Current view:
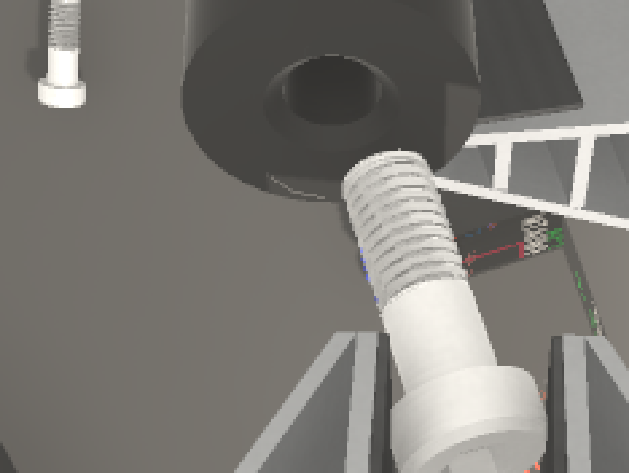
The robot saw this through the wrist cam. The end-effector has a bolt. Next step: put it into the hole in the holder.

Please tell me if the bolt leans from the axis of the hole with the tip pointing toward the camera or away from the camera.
Toward
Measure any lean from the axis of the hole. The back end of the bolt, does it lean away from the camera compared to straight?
Yes
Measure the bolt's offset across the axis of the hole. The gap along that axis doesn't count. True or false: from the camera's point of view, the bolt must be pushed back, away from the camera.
False
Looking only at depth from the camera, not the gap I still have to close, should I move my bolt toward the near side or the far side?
Toward the near side.
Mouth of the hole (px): (332, 105)
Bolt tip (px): (384, 176)
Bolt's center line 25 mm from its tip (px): (467, 427)
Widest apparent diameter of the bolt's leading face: 89 px
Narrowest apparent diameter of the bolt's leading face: 49 px
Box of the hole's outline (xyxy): [282, 69, 380, 138]
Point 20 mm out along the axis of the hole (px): (334, 290)
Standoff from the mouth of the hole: 4.3 mm
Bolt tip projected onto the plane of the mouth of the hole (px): (383, 139)
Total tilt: 15°
